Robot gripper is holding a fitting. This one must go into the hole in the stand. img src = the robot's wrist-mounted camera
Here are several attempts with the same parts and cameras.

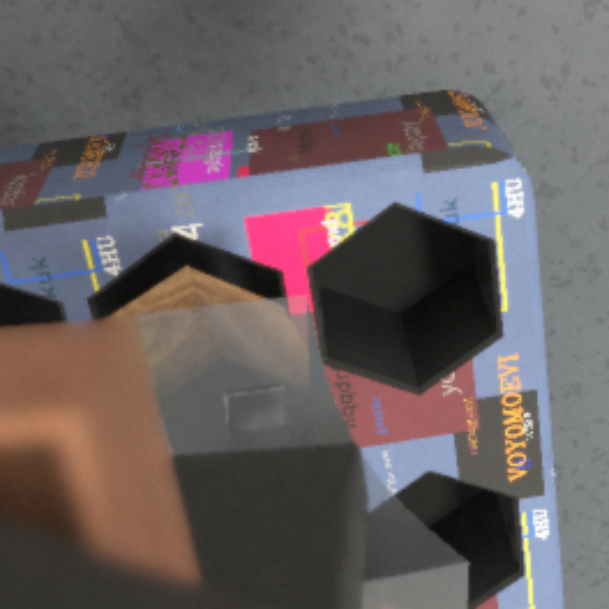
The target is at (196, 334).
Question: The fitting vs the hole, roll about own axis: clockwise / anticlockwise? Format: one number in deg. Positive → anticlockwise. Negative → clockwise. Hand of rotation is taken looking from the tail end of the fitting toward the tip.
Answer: -7

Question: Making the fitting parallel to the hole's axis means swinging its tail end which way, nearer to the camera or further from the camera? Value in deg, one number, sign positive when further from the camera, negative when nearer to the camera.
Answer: 3

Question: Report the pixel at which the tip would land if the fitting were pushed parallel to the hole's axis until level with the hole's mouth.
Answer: (195, 334)

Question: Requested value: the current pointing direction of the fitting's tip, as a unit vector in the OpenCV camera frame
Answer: [-0.35, -0.40, 0.85]

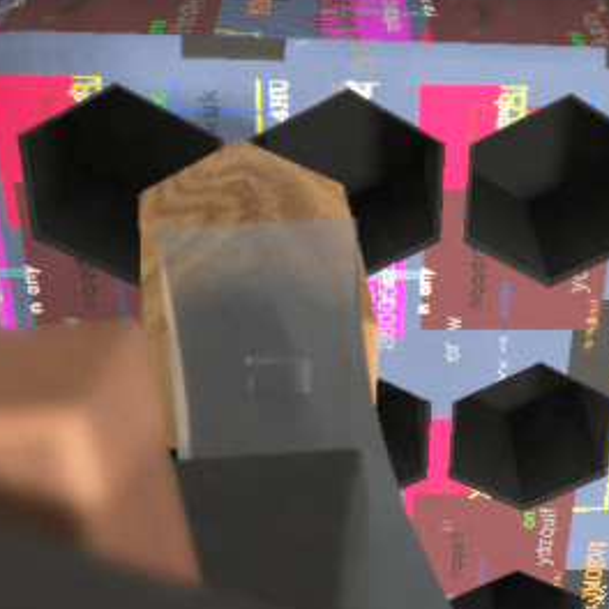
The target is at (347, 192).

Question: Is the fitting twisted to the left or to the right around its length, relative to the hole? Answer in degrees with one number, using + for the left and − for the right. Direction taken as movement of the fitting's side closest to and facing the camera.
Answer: 0

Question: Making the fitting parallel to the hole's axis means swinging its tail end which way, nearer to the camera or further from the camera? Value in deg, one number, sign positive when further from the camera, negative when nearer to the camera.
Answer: -6

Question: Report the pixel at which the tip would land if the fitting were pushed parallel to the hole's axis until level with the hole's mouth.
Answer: (250, 184)

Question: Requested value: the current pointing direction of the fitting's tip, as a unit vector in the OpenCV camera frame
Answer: [-0.22, -0.62, 0.75]

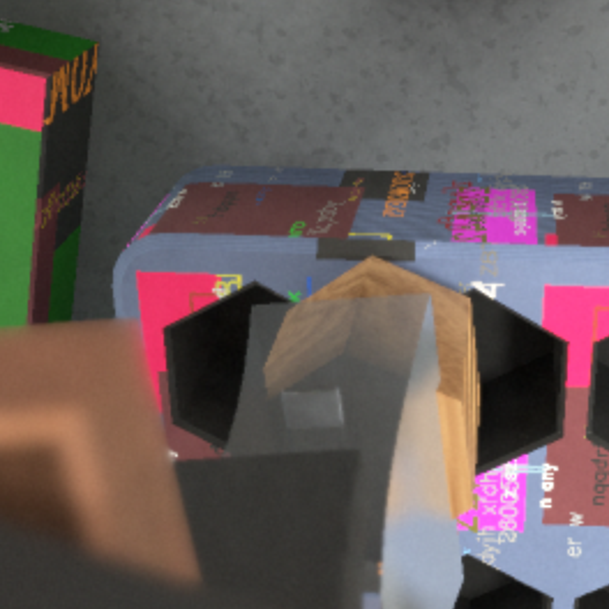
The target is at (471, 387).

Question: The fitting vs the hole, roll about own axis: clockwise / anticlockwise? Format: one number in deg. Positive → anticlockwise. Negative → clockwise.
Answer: 6

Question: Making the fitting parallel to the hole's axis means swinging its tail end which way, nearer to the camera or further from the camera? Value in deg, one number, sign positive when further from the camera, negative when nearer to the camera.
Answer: 0

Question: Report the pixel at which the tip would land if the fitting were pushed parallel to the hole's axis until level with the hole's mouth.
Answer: (387, 340)

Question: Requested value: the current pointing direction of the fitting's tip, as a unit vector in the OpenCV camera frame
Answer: [0.03, -0.43, 0.90]

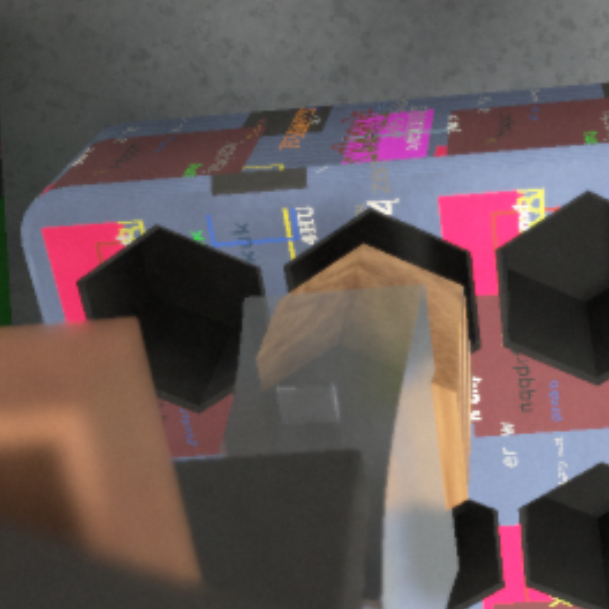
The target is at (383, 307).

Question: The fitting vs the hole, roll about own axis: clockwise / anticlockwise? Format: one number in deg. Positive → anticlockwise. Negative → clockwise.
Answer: 0

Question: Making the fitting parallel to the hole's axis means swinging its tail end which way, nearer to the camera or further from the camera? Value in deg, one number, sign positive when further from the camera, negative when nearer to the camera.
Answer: 0

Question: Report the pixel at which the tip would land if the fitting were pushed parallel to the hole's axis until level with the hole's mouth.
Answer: (383, 307)

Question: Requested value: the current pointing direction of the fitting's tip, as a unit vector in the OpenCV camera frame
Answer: [0.01, -0.45, 0.89]

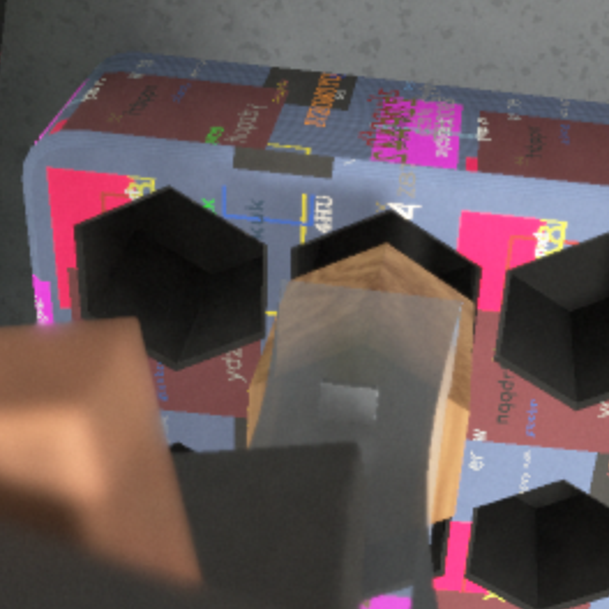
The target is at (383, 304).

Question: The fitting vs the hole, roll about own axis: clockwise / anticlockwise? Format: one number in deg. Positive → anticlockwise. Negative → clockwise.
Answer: -1

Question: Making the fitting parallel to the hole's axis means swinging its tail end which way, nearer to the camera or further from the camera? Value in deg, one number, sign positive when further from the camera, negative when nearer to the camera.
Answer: 6

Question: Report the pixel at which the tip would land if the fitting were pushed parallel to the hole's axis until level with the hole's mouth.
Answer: (383, 304)

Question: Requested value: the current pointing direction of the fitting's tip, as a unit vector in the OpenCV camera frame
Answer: [0.01, -0.45, 0.89]

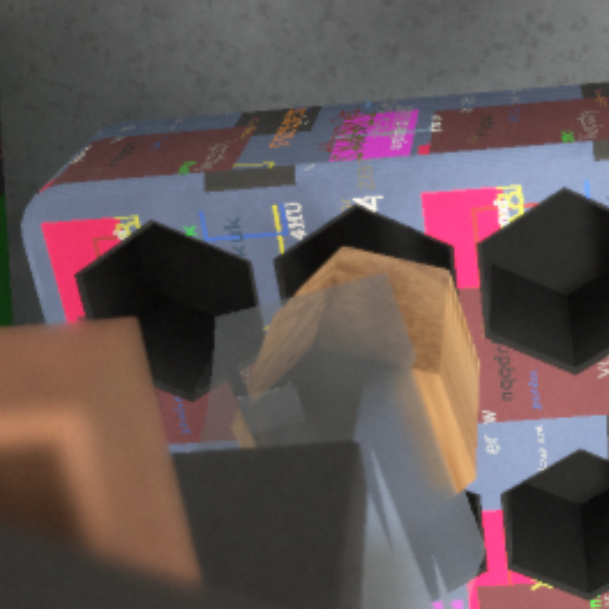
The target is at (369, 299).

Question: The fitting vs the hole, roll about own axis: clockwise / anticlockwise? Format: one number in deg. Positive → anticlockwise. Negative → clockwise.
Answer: 11

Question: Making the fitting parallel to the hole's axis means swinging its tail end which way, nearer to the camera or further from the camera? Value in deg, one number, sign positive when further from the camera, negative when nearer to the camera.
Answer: 0

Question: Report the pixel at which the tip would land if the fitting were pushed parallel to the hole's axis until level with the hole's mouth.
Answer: (387, 286)

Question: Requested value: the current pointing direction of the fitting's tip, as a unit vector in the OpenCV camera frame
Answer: [0.01, -0.45, 0.89]

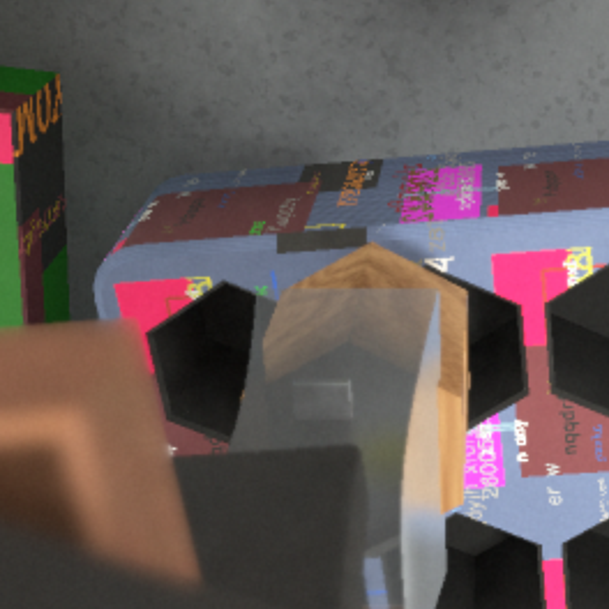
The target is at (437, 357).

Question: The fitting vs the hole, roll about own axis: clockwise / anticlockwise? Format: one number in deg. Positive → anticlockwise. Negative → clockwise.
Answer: -5

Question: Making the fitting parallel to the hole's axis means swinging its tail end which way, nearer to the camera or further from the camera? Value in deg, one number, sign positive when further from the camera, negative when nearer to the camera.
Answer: 0

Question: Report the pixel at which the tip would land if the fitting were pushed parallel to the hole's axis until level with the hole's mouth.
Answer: (386, 290)

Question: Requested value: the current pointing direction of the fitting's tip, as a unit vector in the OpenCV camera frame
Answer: [0.01, -0.45, 0.89]
